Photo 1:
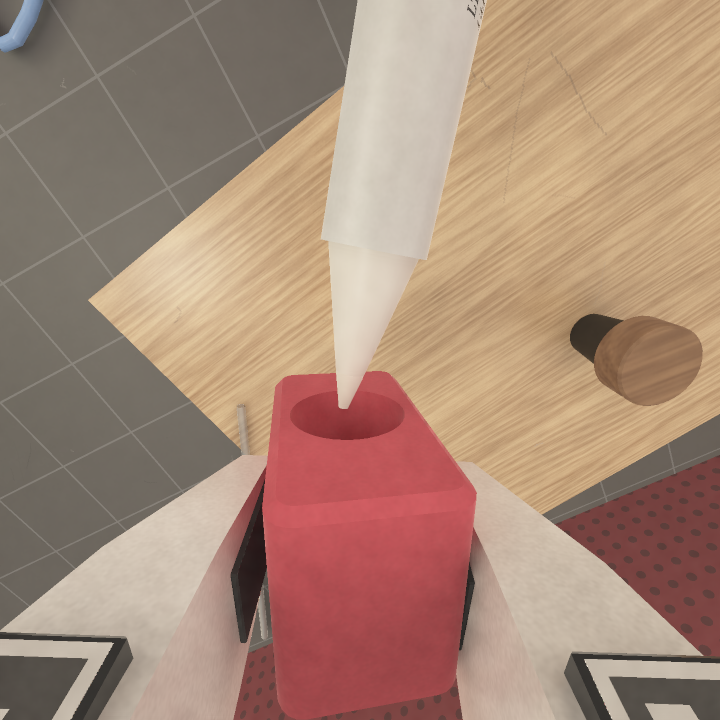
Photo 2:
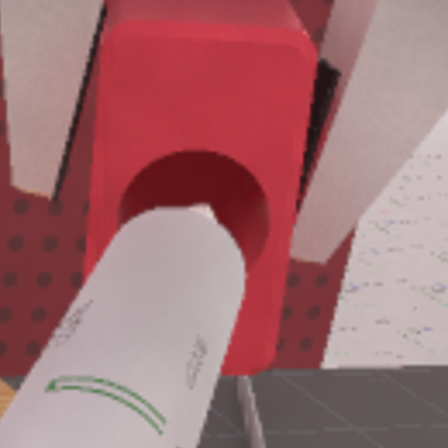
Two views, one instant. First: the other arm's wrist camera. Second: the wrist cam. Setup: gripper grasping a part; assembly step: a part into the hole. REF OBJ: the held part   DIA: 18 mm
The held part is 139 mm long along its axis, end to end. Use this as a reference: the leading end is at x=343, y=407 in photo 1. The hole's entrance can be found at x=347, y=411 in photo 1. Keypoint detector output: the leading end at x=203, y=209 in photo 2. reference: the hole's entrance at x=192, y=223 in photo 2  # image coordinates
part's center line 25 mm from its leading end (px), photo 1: x=368, y=274
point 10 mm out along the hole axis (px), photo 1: x=347, y=363
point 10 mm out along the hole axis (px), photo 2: x=195, y=246
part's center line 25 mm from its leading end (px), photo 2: x=178, y=265
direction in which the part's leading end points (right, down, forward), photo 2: [0.29, -0.38, 0.88]
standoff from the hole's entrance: 2 mm
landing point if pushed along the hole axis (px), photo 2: x=203, y=204
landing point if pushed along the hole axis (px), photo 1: x=343, y=418
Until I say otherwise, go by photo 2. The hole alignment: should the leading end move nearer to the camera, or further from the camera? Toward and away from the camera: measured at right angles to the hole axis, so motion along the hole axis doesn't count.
further
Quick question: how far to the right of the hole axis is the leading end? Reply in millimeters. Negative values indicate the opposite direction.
2
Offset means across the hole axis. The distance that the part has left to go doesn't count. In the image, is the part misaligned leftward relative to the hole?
No
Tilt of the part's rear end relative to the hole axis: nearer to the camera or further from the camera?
nearer
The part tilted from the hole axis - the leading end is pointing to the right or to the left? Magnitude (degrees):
10 degrees right
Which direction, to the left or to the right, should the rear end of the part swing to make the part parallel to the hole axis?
right
